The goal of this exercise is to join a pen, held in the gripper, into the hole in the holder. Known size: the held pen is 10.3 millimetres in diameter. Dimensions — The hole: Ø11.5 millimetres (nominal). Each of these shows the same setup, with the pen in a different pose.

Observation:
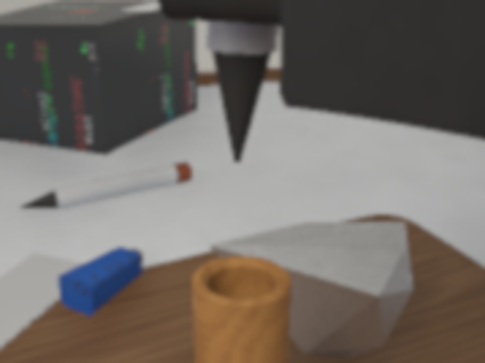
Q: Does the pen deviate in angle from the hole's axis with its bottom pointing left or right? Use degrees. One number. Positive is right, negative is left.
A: -2
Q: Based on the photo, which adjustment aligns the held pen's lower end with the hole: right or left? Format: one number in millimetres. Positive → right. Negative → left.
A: 0.8
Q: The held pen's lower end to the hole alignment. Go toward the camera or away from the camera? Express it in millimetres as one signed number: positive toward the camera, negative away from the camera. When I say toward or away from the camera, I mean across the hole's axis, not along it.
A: 1.2
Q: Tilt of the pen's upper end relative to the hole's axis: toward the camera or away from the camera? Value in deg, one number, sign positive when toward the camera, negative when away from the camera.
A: -4
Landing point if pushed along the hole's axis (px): (236, 273)

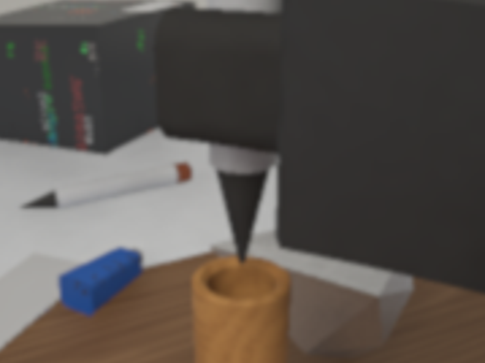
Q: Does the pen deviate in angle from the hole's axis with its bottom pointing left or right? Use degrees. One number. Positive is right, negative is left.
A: 0
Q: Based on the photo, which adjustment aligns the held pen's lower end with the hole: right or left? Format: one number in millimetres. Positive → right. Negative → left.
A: 0.0
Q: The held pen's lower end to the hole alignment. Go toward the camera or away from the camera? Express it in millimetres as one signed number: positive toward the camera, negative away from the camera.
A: 0.0
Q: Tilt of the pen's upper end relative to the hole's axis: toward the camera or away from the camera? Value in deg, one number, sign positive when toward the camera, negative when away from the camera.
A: 0
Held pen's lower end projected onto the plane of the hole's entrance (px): (241, 277)

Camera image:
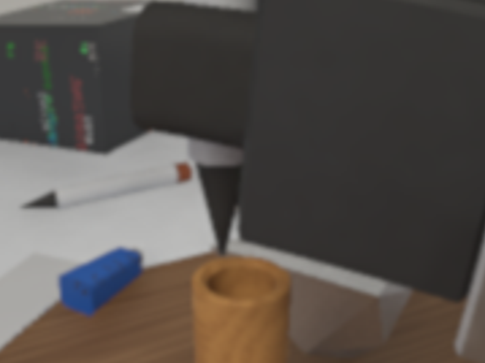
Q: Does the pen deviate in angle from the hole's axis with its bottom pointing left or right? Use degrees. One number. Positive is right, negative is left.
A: 0
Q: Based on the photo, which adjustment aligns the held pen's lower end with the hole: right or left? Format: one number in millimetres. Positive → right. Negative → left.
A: 3.2
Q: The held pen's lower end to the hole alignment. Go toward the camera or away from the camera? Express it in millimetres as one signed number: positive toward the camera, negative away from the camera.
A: 1.6
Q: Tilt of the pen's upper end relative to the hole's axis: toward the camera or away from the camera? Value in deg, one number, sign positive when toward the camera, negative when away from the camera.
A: 0
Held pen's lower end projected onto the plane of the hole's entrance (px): (222, 273)

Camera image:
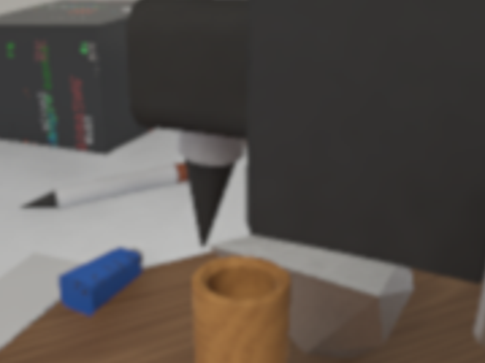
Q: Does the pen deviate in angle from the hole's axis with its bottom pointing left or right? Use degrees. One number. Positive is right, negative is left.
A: -5
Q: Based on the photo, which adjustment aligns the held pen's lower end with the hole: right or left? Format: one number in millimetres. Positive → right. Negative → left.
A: 6.3
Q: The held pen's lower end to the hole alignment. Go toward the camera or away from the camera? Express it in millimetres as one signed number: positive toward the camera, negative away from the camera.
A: 3.1
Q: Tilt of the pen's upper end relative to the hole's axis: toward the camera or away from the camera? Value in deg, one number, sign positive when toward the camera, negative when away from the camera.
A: 6
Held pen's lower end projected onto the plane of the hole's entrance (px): (203, 269)

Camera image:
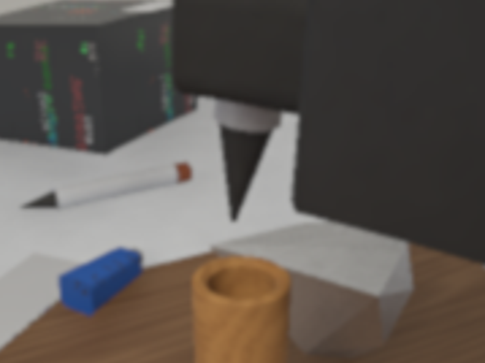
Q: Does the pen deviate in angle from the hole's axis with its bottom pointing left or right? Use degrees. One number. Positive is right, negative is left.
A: -7
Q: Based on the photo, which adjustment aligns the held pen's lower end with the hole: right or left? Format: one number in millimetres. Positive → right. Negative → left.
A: 1.4
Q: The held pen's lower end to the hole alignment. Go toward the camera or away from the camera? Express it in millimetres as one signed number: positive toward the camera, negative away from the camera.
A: 2.1
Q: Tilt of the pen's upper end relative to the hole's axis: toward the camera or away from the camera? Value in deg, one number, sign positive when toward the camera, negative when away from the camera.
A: 3
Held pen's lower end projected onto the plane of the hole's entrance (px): (233, 271)
